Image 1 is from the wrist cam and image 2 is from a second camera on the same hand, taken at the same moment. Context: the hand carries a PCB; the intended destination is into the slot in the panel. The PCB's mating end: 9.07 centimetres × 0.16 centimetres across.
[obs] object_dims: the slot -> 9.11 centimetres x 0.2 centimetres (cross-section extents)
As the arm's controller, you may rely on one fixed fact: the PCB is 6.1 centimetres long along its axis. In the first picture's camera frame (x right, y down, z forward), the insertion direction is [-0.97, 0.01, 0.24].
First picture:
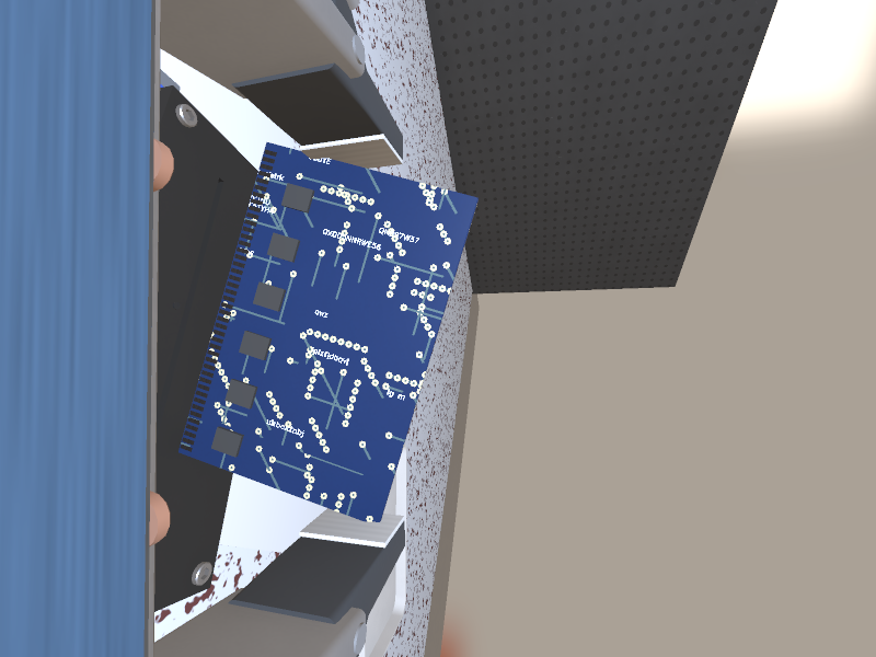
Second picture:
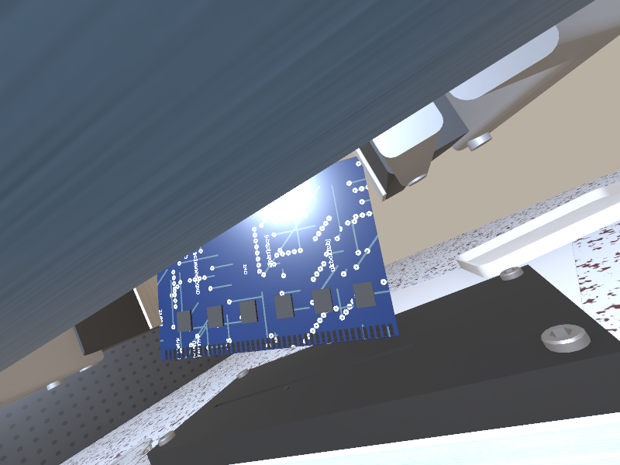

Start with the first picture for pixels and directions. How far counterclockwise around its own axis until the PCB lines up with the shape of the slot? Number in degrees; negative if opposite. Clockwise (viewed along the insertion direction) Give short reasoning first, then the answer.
Across its leading end, its midline runs from [181, 443] to [265, 150]
Matched to the slot, that would run from [147, 451] to [285, 173]
So it's rolled about 16° counterclockwise
So: -16
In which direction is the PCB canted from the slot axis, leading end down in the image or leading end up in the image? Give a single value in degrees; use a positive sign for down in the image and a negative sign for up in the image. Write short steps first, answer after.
Leading end at [223, 299]
50 mm back along its center line: [389, 351]
If it were straight, that would be at [389, 292]
The difference has a component of 60.4 px down in the image
At about 3.85 px/mm, that's 60.4 / 3.85 = 15.7 mm
Its tail end leans asin(15.7 / 50) = 18° that way, so its leading end points up in the image
So: -18
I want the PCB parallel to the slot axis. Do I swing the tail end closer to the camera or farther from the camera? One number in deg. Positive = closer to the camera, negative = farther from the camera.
6
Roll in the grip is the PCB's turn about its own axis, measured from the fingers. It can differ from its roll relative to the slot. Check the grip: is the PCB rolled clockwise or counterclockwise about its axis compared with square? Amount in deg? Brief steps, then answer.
Across its leading end, its midline runs from [181, 443] to [265, 150]
Square in the fingers, that would run from [179, 444] to [267, 152]
So it's rolled about 1° counterclockwise
So: counterclockwise, 1°
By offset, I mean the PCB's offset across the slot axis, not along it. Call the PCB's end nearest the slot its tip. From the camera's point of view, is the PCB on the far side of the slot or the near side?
The near side
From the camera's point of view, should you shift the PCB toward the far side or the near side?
The far side
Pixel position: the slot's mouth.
[187, 310]
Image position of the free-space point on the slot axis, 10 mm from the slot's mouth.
[215, 309]
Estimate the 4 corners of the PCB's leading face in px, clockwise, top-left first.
[263, 149], [267, 152], [184, 442], [179, 444]
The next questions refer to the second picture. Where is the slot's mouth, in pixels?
[292, 382]
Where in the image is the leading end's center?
[266, 349]
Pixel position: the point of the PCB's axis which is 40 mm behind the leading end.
[253, 239]
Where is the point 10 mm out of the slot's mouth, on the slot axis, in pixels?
[279, 355]
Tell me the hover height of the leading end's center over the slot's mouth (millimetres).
13.8 mm
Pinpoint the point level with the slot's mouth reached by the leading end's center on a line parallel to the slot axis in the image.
[284, 387]
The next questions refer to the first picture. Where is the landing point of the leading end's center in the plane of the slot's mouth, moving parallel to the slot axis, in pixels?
[183, 300]
